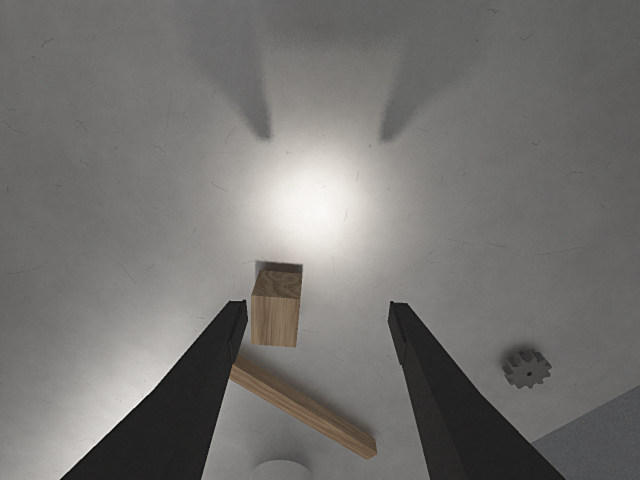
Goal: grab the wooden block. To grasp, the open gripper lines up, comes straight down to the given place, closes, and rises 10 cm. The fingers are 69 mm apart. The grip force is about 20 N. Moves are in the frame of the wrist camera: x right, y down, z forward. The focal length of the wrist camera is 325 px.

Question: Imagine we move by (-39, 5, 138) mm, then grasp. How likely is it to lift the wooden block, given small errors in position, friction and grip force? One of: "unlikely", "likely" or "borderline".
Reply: borderline
